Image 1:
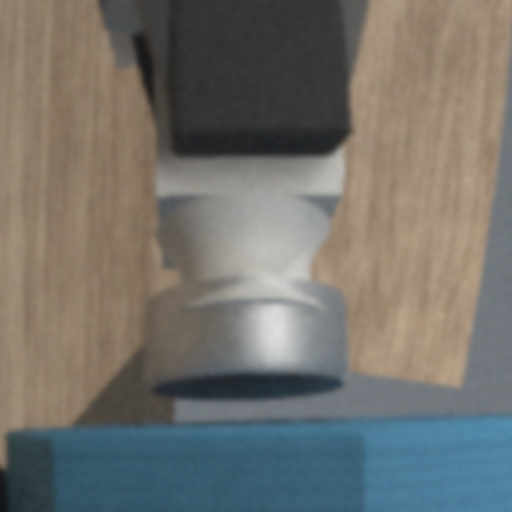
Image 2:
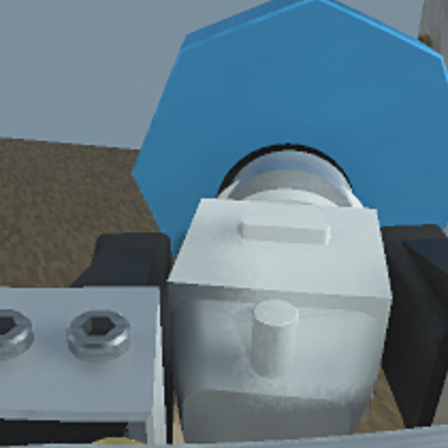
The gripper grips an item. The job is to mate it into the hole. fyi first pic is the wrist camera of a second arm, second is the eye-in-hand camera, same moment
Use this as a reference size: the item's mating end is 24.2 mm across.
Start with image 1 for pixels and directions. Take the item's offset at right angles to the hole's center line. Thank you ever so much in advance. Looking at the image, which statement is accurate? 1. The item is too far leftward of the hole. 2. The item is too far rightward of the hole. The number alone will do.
2
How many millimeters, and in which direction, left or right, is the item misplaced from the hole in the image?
1.9 mm, right
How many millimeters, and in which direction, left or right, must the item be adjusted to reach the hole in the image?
1.9 mm, left
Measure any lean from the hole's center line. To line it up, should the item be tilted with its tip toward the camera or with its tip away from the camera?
Tilt it 6.8° with its tip away from the camera.
